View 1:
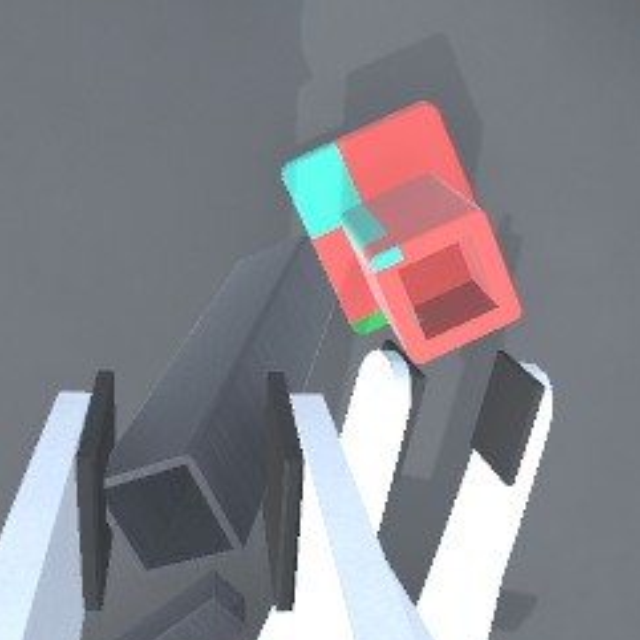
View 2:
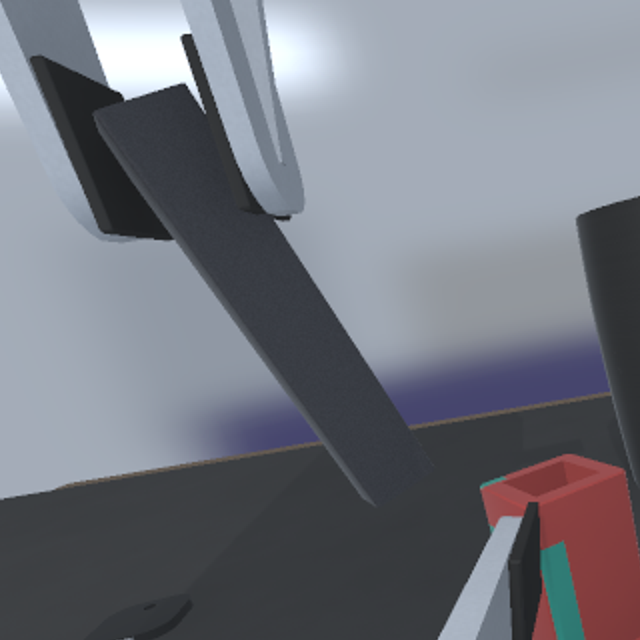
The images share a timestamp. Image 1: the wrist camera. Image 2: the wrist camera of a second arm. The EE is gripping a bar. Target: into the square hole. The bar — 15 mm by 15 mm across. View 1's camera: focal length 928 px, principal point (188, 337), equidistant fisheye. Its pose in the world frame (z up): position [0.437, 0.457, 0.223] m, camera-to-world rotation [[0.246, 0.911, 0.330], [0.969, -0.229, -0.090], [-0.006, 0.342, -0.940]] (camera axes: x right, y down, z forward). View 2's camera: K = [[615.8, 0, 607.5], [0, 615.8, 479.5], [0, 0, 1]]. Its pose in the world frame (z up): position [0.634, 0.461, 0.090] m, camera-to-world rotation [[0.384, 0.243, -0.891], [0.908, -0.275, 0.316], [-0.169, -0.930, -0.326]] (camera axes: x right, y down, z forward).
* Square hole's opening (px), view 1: (449, 288)
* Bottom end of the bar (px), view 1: (287, 281)
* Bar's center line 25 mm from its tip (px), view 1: (260, 333)
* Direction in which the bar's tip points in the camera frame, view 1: [0.28, -0.41, 0.87]
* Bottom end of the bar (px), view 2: (398, 483)
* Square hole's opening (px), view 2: (550, 477)
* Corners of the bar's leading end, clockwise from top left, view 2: (361, 497), (415, 461), (436, 468), (378, 508)
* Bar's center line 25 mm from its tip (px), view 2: (332, 387)
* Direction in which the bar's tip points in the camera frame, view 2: [0.41, 0.81, 0.42]
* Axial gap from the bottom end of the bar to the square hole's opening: 5.1 mm
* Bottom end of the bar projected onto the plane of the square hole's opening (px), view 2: (404, 504)
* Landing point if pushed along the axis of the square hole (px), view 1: (285, 273)
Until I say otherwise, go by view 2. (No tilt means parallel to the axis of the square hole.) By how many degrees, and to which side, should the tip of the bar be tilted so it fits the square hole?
16.2° to the left
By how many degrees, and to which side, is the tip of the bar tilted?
16.2° to the right
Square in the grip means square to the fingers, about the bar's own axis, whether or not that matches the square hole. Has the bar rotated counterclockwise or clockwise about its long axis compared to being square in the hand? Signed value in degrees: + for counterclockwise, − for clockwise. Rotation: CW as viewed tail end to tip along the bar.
28.5
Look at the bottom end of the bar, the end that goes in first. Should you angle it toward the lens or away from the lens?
toward
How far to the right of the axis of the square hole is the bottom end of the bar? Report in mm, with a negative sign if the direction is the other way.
-33.3
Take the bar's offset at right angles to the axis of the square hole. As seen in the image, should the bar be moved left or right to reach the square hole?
Right
